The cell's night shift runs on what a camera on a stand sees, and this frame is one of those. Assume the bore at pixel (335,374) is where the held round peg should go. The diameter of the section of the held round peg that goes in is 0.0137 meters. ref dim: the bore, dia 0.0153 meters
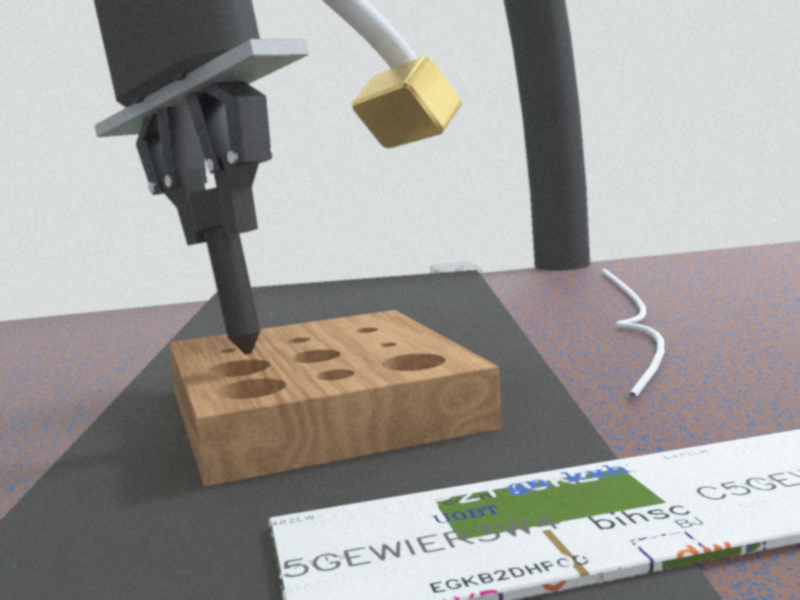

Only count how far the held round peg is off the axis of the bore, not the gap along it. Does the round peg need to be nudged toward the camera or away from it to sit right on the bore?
Toward it

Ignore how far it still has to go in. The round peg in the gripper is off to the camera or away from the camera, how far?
Away from the camera, 19.8 mm.

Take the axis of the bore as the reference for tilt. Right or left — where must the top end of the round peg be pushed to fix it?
It must be pushed to the right.

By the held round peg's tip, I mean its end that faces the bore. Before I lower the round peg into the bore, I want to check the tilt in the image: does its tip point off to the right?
Yes

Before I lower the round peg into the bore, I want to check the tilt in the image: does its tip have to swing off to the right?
No

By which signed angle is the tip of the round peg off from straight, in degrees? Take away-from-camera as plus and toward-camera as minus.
-7.9°

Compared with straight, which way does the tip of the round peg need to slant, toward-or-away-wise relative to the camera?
Away from the camera

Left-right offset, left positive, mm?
33.2 mm

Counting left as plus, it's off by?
33.2 mm
